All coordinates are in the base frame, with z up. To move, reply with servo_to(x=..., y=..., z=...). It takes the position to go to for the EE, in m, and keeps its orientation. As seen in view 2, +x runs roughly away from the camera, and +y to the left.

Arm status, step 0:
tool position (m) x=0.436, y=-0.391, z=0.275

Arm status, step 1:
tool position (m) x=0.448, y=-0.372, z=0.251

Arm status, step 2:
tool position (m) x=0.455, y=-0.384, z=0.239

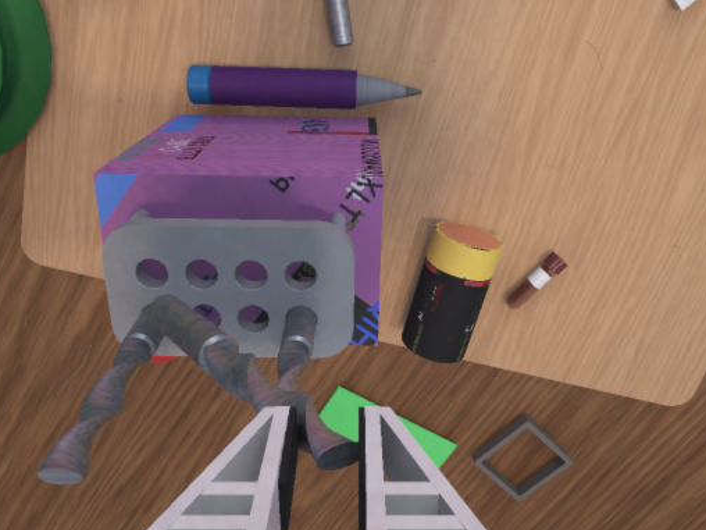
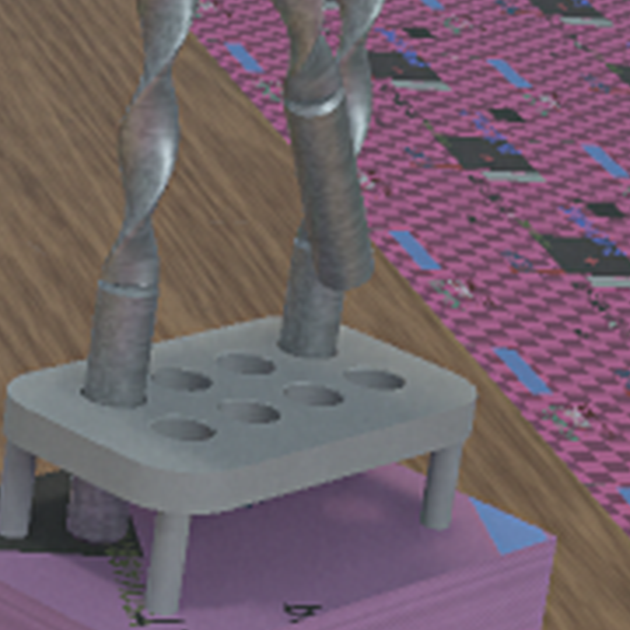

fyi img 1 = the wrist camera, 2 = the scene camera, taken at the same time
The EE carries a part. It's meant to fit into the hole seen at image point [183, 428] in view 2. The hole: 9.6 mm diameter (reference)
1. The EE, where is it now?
x=0.455, y=-0.384, z=0.239

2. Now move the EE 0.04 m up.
servo_to(x=0.455, y=-0.384, z=0.279)
